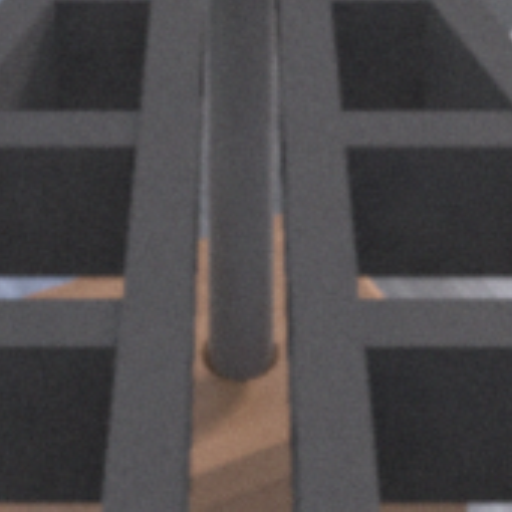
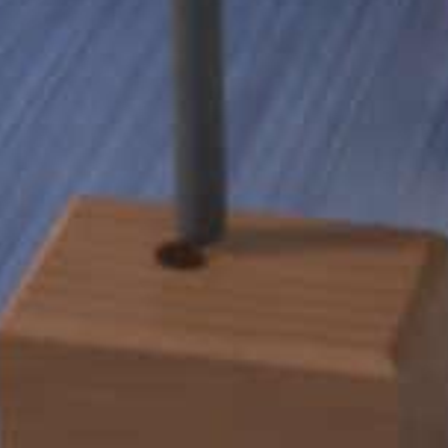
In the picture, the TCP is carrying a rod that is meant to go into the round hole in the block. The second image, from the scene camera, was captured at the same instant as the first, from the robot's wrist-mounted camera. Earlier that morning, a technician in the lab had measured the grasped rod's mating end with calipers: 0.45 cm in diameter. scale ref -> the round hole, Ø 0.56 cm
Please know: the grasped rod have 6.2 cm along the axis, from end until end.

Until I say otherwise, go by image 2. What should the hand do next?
Move the rod 1.3 mm left and 1.6 mm closer to the camera. Then guide it straight in.
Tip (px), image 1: [240, 373]
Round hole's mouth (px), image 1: [239, 353]
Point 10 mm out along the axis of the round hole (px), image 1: [239, 233]
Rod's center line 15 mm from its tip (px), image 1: [240, 188]
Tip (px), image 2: [201, 243]
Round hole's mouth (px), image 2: [186, 254]
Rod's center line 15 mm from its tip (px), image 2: [197, 84]
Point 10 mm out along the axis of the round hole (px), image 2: [183, 149]
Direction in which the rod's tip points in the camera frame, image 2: [0.02, 0.87, 0.49]
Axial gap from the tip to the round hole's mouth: 0.1 mm
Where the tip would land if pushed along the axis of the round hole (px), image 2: [201, 244]
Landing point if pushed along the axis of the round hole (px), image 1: [240, 374]
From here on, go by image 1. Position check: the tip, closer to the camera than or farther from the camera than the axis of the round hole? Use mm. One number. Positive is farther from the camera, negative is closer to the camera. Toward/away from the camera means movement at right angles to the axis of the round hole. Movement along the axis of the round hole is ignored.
-2.1
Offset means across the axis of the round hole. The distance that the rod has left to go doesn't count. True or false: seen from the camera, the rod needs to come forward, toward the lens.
False
